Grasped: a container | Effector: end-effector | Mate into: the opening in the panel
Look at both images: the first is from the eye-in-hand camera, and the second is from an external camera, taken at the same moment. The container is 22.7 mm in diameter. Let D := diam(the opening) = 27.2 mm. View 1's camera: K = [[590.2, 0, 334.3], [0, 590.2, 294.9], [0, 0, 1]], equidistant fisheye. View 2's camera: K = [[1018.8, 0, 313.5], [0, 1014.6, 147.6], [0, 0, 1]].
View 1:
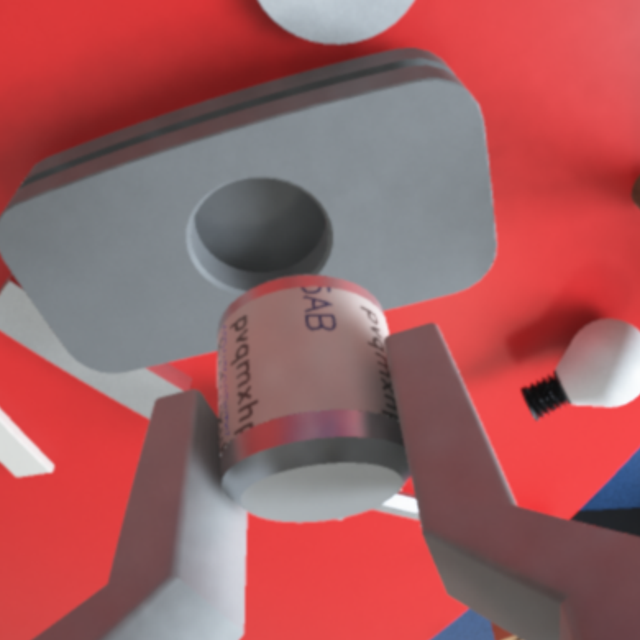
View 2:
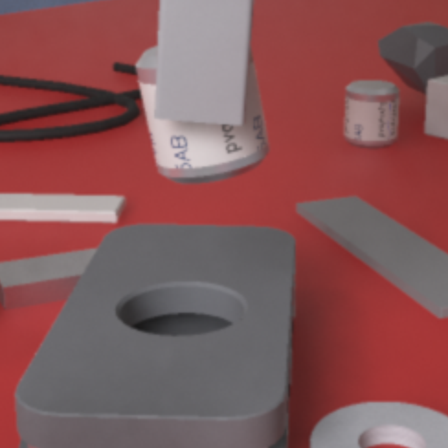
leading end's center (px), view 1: [300, 320]
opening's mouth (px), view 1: [259, 241]
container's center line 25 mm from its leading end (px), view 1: [321, 491]
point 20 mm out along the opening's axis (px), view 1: [257, 308]
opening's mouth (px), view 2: [182, 307]
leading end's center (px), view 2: [215, 168]
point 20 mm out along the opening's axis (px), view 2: [181, 221]
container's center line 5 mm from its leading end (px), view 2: [211, 144]
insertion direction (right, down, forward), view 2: [-0.02, 0.96, 0.26]
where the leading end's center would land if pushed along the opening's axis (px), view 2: [216, 325]
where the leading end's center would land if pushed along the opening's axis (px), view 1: [292, 193]
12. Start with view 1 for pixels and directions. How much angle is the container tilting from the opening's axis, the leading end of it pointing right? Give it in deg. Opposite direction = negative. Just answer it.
-3
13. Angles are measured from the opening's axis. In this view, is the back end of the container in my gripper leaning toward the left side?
No
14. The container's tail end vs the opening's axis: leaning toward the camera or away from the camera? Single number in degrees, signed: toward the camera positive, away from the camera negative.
-10
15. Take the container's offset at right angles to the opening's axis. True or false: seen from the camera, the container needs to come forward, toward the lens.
False
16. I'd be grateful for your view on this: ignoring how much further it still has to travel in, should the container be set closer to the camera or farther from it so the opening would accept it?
farther
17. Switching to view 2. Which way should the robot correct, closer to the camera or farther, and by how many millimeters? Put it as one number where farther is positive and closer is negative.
+10.1 mm
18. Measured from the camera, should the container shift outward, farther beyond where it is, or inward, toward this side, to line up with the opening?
Outward
